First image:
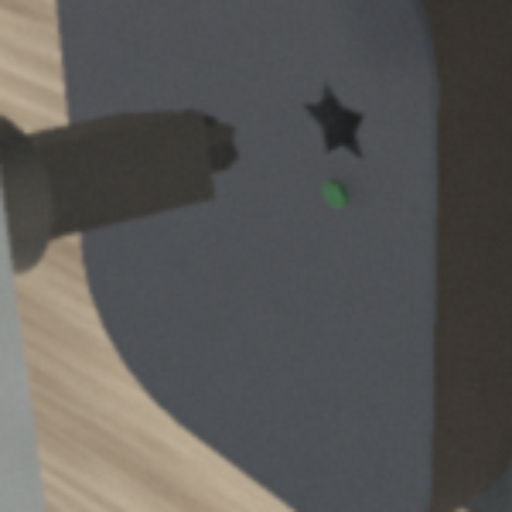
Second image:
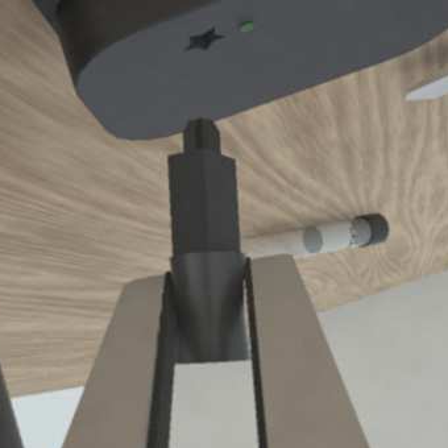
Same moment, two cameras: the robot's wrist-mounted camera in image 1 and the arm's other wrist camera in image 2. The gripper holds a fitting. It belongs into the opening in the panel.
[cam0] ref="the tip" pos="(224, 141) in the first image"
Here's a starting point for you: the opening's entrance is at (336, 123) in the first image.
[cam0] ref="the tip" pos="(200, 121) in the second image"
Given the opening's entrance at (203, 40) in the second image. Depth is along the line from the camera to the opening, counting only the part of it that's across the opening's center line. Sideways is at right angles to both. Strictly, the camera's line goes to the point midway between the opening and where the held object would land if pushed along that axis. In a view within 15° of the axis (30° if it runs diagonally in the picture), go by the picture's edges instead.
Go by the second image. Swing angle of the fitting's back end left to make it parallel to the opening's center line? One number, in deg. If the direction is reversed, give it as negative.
-15

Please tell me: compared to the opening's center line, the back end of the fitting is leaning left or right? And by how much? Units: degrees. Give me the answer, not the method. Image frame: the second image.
Left, 15 degrees

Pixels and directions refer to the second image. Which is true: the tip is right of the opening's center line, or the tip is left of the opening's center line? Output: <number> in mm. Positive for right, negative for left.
-3.6

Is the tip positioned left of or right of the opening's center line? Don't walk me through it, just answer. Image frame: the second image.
Left

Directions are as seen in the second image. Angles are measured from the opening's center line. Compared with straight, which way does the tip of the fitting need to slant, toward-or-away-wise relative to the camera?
Away from the camera

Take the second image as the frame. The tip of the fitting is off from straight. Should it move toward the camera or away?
away

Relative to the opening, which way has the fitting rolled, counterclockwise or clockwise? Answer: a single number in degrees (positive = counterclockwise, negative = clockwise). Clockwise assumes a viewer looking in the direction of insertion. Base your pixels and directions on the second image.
25

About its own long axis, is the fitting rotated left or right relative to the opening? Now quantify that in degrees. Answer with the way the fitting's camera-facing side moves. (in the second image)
Left, 25 degrees

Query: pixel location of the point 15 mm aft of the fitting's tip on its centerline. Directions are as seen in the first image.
(35, 185)

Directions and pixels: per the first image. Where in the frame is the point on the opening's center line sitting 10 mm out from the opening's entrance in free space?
(226, 186)

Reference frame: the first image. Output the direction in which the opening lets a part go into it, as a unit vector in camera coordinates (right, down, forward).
[0.80, -0.39, 0.46]

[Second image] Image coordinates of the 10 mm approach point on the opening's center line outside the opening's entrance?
(226, 111)

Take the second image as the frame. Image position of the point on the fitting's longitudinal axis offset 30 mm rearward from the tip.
(212, 353)

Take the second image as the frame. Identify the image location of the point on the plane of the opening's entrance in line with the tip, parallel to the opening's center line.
(177, 50)

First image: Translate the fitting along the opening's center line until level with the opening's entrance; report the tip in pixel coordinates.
(336, 78)
